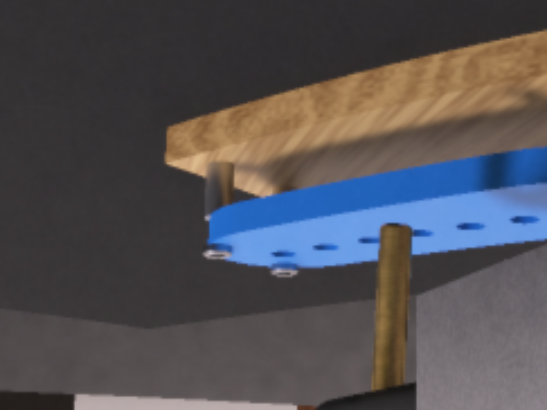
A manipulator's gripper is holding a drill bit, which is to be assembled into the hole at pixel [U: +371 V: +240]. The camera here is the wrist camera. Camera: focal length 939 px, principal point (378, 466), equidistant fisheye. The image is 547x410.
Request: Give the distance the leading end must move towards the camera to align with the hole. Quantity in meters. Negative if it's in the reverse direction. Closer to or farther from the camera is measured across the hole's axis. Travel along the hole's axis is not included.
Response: -0.0383
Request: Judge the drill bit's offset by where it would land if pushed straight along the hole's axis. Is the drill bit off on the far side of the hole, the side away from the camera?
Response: No
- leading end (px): (396, 225)
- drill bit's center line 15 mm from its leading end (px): (390, 342)
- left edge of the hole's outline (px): (357, 240)
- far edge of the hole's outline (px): (371, 243)
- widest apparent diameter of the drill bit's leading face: 26 px
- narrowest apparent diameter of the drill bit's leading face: 4 px
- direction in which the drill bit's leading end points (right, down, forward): [0.05, -0.99, -0.11]
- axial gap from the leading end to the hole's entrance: 0.0074 m
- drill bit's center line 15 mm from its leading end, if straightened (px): (396, 341)
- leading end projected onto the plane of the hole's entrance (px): (396, 170)
